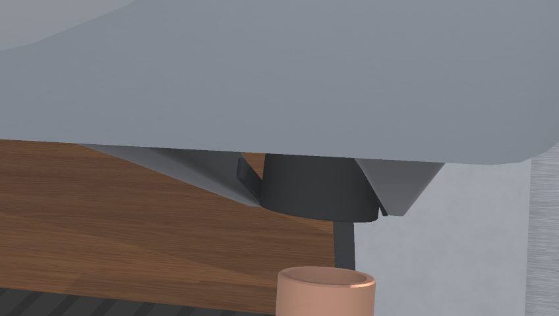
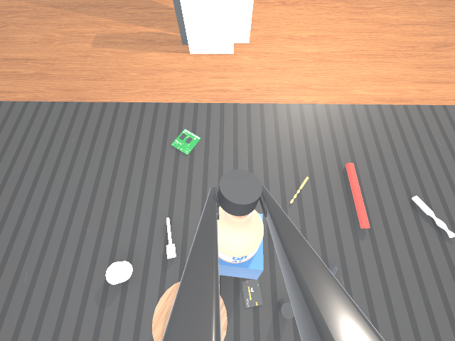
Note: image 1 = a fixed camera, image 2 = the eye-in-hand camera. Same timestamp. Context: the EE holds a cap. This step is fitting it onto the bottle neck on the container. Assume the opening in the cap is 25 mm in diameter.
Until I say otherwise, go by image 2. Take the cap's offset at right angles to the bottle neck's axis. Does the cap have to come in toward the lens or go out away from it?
out

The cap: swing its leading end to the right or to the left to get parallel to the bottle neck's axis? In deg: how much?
Right, 3°

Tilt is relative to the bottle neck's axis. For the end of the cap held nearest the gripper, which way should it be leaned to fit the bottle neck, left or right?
left
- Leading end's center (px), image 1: x=318, y=211
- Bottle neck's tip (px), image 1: x=327, y=275
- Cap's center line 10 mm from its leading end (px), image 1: x=323, y=170
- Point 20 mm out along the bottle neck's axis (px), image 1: x=332, y=194
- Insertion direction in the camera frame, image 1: [-0.06, 1.00, 0.06]
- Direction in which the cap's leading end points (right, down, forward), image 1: [-0.12, 0.99, 0.08]
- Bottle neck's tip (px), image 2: x=239, y=206
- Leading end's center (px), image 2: x=237, y=198
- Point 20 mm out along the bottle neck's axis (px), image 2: x=241, y=192
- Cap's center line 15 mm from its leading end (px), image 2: x=240, y=186
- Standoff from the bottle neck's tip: 15.7 mm
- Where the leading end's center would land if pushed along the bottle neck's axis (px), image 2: x=236, y=209
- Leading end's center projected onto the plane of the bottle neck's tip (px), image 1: x=314, y=275
